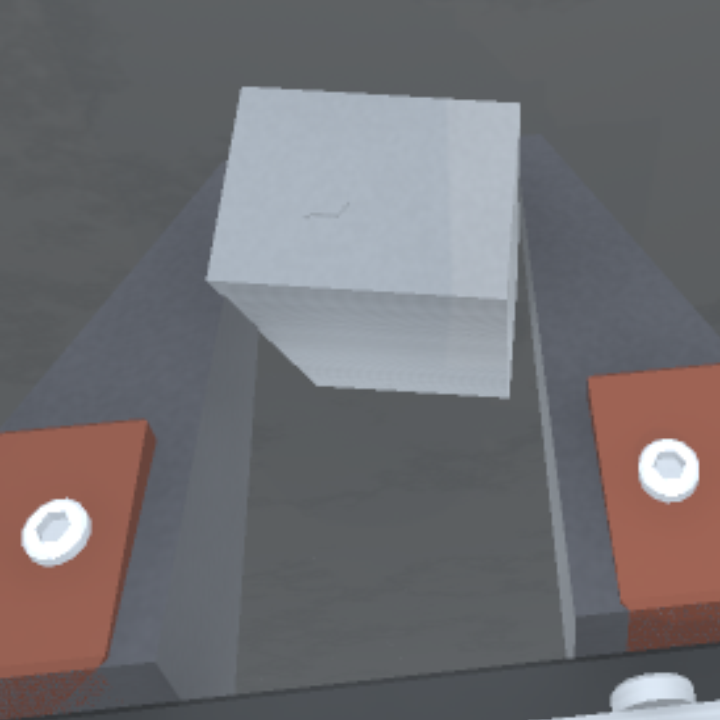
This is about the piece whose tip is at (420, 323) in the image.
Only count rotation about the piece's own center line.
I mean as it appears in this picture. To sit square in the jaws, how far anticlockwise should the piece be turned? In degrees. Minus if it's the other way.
9
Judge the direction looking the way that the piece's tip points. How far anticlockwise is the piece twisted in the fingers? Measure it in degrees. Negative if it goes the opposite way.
-9
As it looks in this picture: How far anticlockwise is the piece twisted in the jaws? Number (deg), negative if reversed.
-9
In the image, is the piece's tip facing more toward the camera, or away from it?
Away
